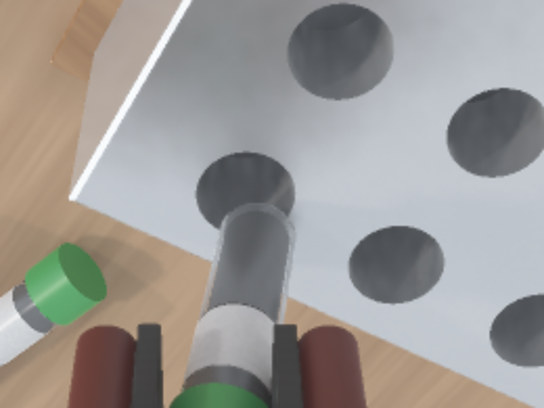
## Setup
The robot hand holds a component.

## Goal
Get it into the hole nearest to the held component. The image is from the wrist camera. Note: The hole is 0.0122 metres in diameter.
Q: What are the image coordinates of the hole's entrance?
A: (245, 195)

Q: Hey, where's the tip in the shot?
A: (258, 231)

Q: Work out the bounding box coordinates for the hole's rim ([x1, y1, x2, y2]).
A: [196, 152, 295, 235]

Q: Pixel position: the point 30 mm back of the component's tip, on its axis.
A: (227, 389)

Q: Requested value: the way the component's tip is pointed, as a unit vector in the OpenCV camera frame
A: [0.13, -0.55, 0.83]

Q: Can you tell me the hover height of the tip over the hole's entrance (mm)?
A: 0.7 mm

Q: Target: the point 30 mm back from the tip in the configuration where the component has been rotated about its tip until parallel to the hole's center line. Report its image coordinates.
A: (266, 392)

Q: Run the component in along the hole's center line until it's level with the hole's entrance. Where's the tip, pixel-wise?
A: (258, 228)

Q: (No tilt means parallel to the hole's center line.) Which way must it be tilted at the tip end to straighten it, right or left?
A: left

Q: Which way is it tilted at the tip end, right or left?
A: right

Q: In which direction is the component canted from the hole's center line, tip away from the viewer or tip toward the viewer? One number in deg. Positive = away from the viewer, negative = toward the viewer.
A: +1

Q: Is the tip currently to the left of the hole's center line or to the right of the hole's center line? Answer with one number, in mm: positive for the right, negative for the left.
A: +1.4

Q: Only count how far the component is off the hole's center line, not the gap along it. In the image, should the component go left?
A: Yes

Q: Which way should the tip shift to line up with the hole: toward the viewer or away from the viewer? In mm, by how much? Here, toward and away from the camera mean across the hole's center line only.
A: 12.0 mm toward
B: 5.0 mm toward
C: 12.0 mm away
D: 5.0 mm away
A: B

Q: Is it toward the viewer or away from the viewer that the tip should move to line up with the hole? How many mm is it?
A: Toward, 5.0 mm
